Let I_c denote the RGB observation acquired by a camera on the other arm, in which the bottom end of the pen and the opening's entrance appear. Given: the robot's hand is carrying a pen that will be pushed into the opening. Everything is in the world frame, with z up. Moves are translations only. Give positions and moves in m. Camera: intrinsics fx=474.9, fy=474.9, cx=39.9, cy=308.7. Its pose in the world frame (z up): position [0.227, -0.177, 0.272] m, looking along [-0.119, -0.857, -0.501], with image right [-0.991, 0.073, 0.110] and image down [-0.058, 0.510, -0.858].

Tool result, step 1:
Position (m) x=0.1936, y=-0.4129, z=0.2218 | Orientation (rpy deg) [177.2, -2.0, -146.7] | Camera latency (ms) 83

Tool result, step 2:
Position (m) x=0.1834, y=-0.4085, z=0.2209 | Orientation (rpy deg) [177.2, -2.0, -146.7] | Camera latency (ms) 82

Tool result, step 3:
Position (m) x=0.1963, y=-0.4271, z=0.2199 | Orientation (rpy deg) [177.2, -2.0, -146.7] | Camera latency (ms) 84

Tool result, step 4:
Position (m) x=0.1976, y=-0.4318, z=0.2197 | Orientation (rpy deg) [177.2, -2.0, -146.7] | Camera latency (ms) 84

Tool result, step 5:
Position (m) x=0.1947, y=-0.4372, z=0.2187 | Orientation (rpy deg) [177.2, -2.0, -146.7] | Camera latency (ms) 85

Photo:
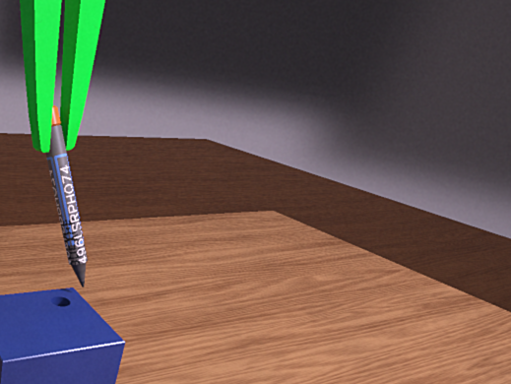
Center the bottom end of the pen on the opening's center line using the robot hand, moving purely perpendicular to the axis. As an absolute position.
x=0.2082, y=-0.4285, z=0.2187
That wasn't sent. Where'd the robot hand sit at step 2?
x=0.1834, y=-0.4085, z=0.2209
